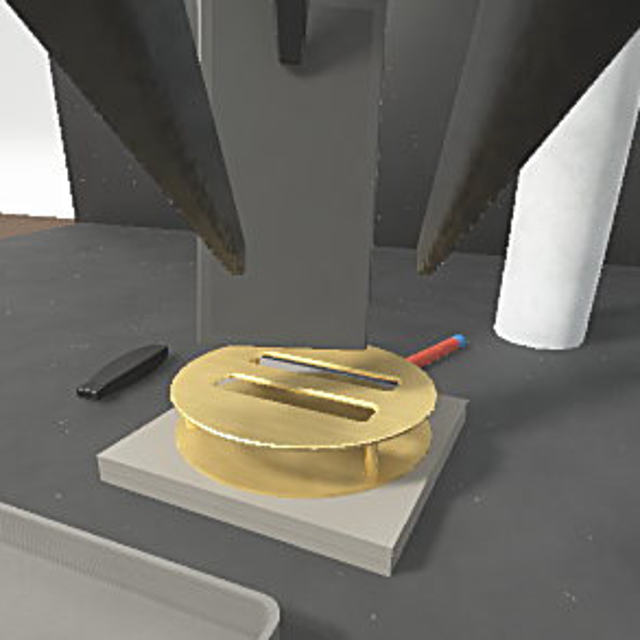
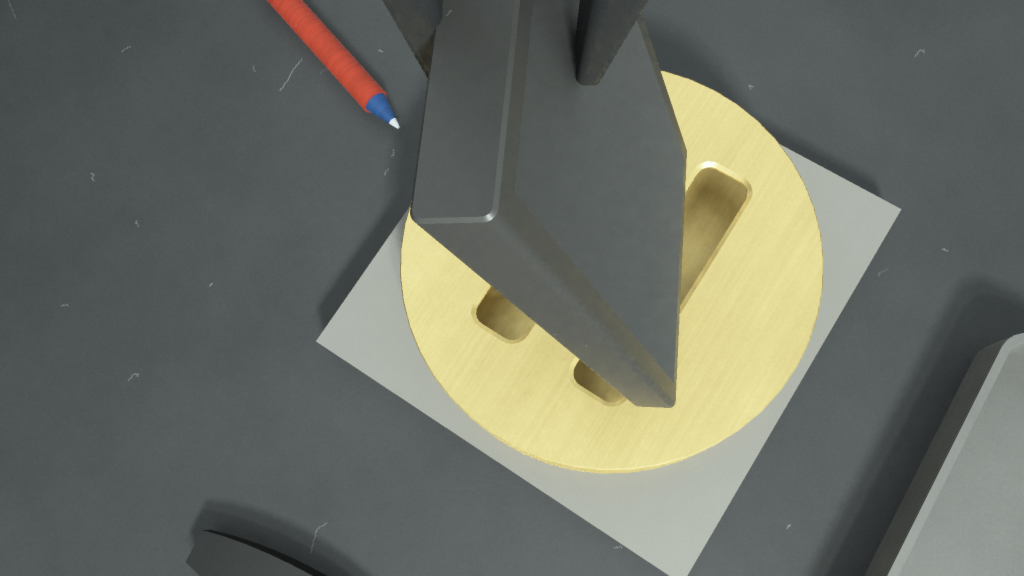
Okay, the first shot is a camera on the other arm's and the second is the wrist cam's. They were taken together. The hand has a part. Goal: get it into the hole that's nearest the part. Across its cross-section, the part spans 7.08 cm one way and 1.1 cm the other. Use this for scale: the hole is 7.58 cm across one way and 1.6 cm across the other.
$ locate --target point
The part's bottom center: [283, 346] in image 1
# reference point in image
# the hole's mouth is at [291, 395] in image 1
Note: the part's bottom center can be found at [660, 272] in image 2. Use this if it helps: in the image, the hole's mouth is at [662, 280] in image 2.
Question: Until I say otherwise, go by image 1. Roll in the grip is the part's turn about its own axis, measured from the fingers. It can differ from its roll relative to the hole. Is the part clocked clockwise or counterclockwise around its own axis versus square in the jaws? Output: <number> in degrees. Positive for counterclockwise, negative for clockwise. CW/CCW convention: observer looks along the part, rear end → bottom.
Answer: -6

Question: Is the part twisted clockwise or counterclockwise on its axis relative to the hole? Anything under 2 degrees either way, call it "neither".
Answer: counterclockwise

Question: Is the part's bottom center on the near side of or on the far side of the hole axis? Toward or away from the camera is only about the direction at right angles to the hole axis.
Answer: far side

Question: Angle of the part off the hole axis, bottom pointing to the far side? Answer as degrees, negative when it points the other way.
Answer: -14

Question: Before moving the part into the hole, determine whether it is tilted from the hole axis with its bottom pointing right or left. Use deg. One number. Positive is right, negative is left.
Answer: -2

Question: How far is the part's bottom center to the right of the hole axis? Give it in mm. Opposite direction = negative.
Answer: -3.7

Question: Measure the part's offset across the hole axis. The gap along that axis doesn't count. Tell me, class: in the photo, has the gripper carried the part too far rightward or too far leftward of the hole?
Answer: It has carried it too far leftward.
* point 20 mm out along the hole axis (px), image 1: [292, 352]
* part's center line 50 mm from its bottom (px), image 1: [287, 224]
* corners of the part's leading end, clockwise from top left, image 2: [648, 150], [685, 148], [673, 406], [634, 404]
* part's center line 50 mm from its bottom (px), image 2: [621, 201]
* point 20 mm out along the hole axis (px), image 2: [668, 261]
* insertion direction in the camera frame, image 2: [0.08, 0.24, 0.97]
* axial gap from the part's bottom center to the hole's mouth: 22.1 mm
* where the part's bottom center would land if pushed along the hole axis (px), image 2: [654, 292]
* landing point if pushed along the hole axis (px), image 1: [283, 393]

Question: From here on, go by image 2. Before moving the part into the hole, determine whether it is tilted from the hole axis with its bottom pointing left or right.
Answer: right

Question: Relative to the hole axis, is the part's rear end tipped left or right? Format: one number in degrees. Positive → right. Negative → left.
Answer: -14
